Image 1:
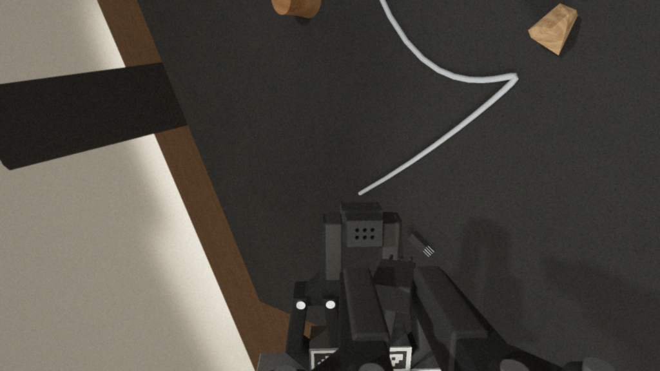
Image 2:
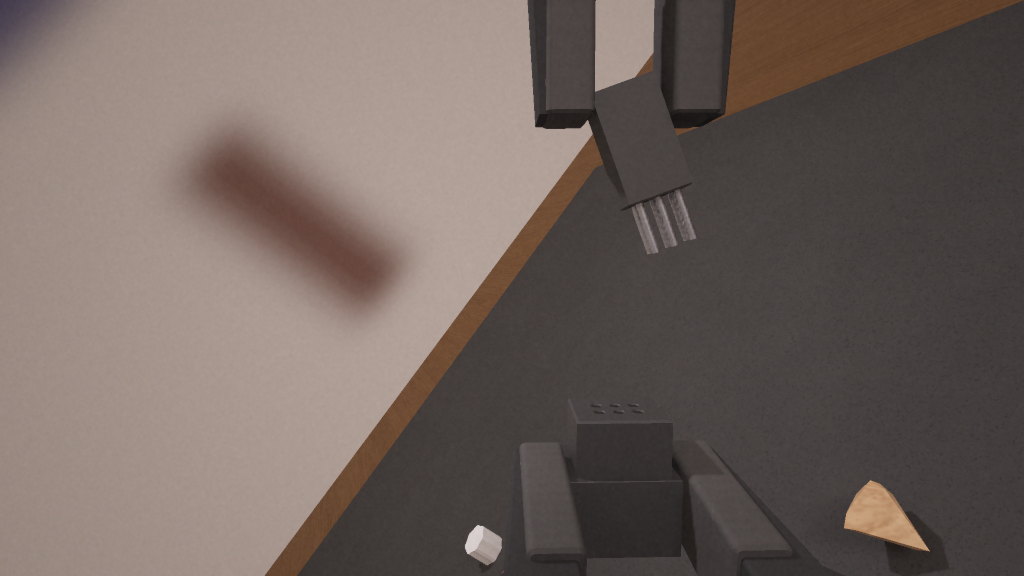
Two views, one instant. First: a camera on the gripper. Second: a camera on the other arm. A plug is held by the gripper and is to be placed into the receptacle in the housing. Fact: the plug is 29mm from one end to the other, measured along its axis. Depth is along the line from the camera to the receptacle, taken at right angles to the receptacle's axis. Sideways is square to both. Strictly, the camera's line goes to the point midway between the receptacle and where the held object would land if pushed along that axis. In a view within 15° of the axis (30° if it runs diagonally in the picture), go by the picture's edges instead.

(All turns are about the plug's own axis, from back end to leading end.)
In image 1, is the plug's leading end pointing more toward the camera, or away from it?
away
